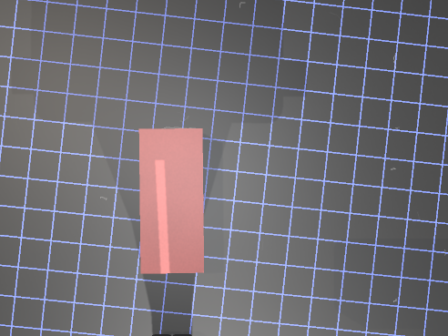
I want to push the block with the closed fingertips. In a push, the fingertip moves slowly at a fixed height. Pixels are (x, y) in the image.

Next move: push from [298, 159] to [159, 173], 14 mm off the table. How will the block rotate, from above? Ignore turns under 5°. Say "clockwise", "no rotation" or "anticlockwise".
anticlockwise
